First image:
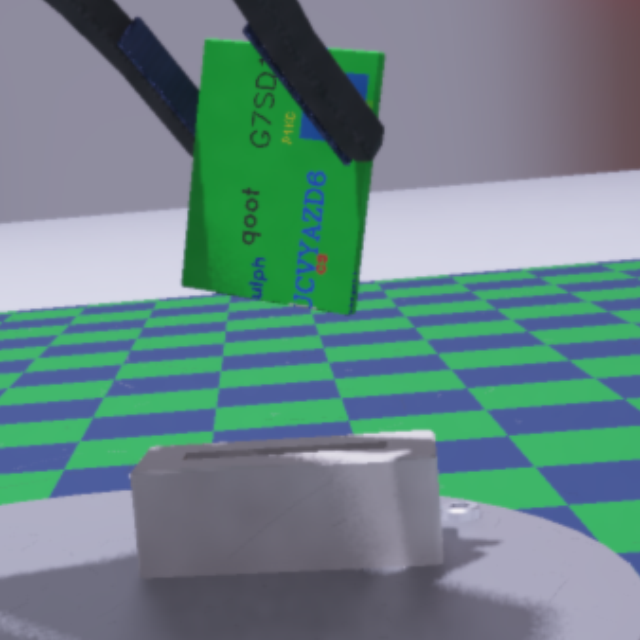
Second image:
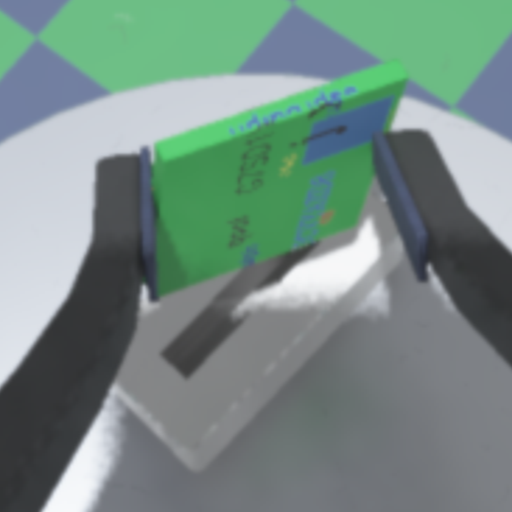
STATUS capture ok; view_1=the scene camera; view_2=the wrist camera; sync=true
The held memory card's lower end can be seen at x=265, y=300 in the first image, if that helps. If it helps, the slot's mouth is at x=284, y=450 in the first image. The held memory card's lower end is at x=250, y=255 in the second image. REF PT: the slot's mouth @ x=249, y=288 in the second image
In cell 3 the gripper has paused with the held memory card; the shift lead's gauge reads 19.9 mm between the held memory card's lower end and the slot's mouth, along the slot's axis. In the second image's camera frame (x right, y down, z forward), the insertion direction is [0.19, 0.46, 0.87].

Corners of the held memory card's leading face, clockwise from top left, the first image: x=180, y=287, x=188, y=286, x=355, y=314, x=348, y=315
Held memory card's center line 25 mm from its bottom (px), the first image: x=286, y=102
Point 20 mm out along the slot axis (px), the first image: x=272, y=297
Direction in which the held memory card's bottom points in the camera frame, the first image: [-0.09, 0.98, 0.16]
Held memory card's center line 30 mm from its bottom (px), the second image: x=281, y=118
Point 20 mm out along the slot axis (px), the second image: x=240, y=237
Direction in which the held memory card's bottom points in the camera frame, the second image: [0.05, 0.57, 0.82]
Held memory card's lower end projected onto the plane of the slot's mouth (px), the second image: x=258, y=304
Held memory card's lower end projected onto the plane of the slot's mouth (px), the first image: x=278, y=454

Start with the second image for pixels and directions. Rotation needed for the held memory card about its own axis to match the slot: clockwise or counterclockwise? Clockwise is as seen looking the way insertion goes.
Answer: Counterclockwise

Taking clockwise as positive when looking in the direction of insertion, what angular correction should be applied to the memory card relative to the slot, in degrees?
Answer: -22°

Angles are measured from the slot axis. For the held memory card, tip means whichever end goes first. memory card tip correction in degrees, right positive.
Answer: 9

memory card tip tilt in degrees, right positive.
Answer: -9

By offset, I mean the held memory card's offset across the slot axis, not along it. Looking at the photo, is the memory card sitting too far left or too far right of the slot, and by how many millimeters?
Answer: Too far right, 0.7 mm

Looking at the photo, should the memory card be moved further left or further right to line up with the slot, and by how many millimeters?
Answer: Further left, 0.7 mm

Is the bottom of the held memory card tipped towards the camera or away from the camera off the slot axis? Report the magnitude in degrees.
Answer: Towards, 6°

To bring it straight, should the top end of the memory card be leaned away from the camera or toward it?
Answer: Lean it 6 degrees toward the camera.

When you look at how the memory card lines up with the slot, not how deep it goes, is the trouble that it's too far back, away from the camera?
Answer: No

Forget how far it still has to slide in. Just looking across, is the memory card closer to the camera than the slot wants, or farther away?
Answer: closer

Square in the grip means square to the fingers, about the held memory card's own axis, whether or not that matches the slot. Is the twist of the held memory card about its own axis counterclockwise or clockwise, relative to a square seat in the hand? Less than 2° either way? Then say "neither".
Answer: Counterclockwise
